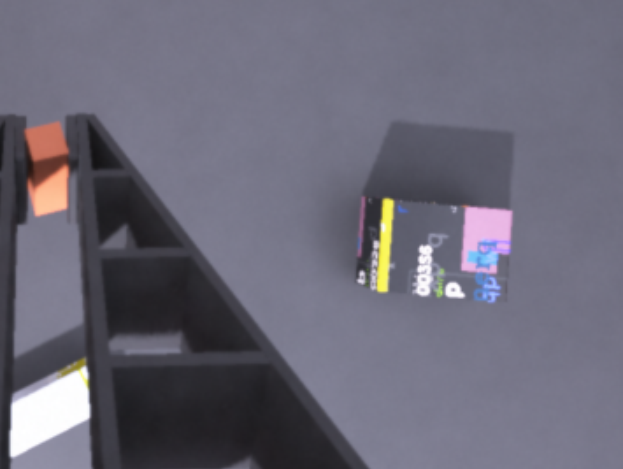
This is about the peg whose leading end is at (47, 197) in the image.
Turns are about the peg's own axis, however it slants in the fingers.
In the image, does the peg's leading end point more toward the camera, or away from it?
Away
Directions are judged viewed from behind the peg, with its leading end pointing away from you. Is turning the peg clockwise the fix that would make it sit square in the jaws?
Yes
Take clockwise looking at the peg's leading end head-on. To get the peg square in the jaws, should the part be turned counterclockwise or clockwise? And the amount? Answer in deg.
Counterclockwise, 14 degrees
